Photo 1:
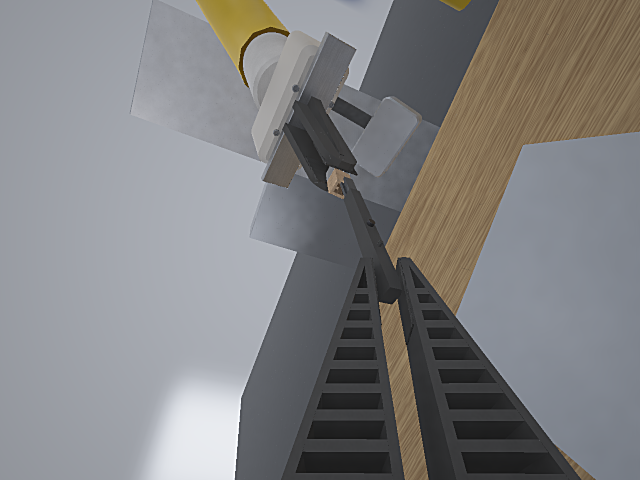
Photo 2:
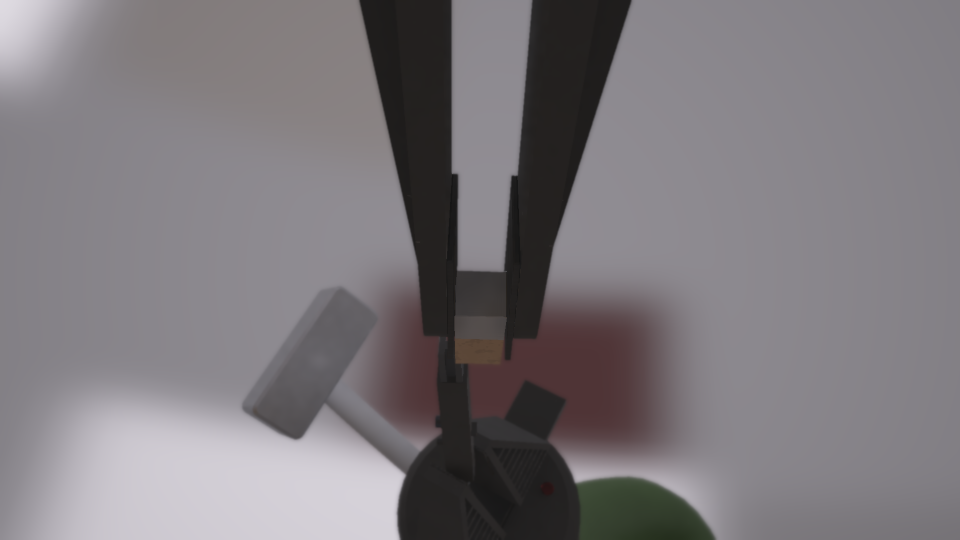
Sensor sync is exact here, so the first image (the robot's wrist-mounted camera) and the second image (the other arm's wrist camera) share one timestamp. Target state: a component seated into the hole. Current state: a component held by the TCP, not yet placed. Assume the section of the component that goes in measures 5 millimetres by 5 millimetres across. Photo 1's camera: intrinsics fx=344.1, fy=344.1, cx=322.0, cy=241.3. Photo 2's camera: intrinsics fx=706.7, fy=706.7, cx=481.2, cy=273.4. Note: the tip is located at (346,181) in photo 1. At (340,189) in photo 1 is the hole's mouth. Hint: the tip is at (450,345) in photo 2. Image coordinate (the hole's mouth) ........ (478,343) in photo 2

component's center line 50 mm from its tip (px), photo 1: (371,245)
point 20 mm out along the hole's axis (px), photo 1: (344,208)
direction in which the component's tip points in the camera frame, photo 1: [-0.16, -0.66, 0.74]
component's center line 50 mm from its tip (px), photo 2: (458,436)
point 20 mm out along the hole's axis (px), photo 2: (476,375)
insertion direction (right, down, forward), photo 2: [0.03, -0.47, -0.88]
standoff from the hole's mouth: 1.8 mm
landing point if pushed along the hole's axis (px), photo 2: (449,341)
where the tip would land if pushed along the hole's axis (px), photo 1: (345,180)
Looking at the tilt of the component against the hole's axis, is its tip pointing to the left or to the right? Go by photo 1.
left
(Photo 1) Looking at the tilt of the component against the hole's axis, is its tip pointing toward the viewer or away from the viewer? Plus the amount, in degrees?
toward, 6°
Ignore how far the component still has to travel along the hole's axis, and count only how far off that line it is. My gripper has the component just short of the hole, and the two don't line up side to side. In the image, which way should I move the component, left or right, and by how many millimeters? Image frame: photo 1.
Left, 3.7 mm
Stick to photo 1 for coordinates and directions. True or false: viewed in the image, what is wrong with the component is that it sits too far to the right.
True
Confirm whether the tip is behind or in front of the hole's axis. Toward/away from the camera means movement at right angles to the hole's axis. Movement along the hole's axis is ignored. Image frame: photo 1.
in front
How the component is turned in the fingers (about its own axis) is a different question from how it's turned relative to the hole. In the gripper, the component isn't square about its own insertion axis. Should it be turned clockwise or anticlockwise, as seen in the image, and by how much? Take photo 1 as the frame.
anticlockwise, 27°
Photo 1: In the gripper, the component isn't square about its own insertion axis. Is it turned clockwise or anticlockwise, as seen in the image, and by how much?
clockwise, 27°
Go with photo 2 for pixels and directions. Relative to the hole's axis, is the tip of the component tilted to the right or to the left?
left
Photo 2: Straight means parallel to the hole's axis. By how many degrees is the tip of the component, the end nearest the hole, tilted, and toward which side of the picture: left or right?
2° to the left
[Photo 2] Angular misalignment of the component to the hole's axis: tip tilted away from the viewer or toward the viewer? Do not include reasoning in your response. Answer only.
away
